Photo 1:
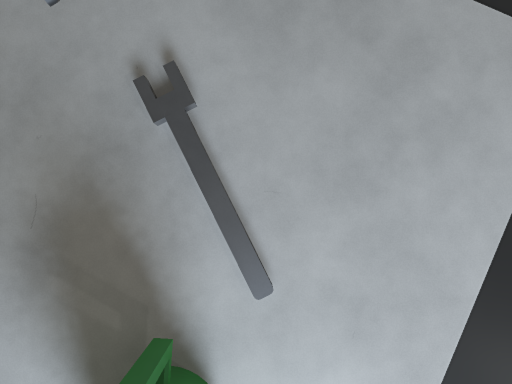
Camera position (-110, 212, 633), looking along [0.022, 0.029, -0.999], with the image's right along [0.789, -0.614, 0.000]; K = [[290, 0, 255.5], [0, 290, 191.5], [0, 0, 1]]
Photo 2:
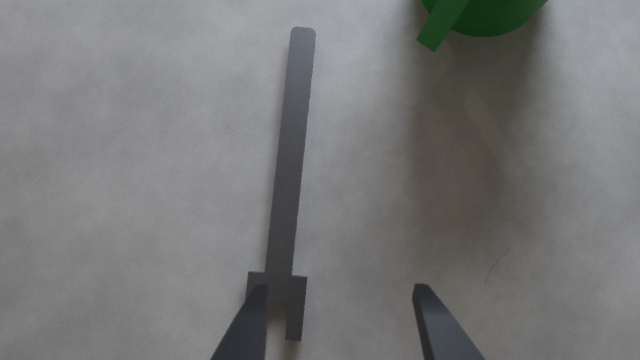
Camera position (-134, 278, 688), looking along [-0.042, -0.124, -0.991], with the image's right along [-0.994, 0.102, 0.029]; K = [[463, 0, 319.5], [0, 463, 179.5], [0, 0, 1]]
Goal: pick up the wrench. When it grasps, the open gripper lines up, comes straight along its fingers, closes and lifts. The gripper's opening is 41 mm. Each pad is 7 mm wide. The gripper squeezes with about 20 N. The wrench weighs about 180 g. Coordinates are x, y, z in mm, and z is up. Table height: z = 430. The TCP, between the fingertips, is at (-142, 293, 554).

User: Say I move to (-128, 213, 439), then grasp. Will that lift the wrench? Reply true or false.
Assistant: true

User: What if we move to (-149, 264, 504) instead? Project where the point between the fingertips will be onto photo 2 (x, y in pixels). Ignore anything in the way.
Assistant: (342, 201)

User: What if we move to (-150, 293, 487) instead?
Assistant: (347, 271)

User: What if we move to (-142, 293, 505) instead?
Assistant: (332, 276)

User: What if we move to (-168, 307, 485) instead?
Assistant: (392, 300)

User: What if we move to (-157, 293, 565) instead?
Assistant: (401, 288)

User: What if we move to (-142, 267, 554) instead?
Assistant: (331, 199)

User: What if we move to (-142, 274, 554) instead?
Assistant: (334, 224)

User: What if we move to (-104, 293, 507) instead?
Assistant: (231, 288)
